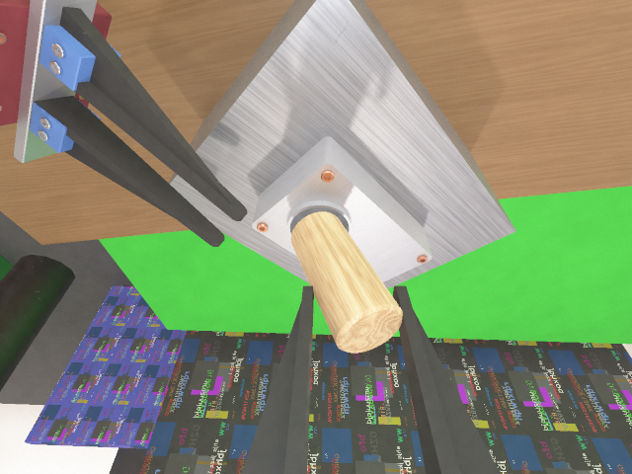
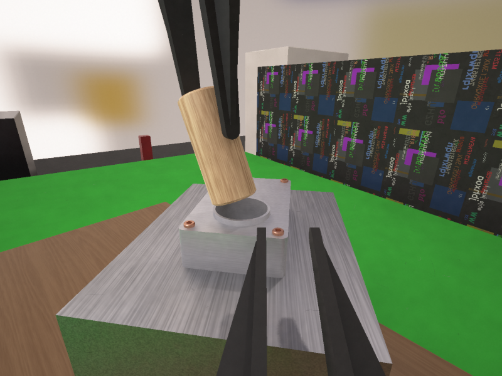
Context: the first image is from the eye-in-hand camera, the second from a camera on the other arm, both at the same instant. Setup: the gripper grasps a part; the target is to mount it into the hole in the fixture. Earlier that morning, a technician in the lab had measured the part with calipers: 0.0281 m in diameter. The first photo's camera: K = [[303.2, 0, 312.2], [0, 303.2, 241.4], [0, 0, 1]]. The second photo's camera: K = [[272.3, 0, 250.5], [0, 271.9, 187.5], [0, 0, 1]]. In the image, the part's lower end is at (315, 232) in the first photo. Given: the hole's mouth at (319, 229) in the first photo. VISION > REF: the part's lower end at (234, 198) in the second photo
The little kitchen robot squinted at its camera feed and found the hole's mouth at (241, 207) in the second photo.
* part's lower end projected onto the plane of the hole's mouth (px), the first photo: (316, 221)
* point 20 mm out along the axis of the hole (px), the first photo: (318, 257)
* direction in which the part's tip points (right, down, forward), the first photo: [-0.32, -0.61, 0.72]
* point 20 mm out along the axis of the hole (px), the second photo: (241, 177)
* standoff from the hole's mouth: 8.4 mm
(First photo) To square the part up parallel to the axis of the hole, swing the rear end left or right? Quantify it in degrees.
left, 21°
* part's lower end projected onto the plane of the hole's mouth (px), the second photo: (235, 211)
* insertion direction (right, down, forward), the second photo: [-0.01, 0.94, 0.35]
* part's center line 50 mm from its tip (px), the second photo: (208, 117)
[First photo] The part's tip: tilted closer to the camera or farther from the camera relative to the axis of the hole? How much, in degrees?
farther, 8°
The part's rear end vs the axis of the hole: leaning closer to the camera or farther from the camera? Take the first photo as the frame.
closer
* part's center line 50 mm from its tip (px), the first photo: (356, 304)
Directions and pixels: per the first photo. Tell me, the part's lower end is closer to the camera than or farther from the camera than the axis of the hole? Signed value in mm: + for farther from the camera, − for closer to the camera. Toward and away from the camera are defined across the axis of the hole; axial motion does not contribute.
-6.1
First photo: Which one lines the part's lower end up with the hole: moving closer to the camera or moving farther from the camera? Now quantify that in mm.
farther, 6.1 mm
